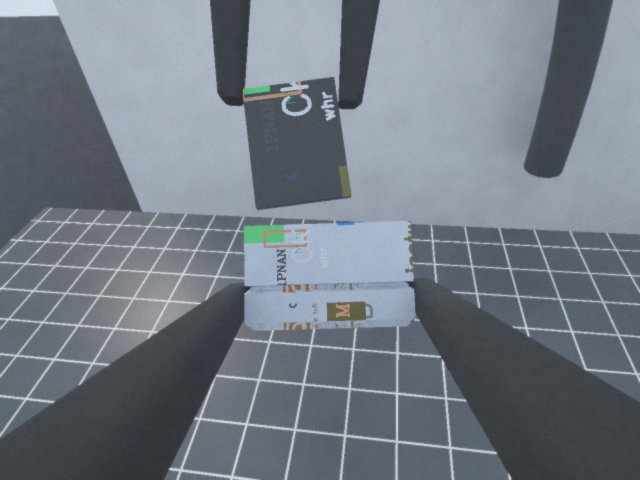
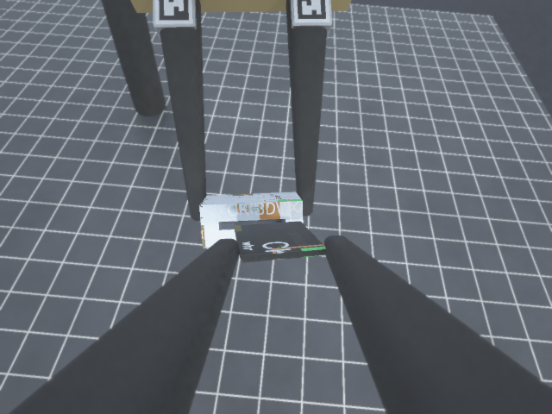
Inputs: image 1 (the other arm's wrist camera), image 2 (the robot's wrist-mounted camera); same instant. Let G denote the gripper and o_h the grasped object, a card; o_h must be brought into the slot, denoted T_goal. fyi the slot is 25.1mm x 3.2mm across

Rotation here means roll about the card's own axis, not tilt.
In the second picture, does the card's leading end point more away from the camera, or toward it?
Away

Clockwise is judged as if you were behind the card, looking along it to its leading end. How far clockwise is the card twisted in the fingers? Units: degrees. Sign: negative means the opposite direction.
0.1

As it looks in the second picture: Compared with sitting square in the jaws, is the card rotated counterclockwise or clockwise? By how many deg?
Clockwise, 0.1°
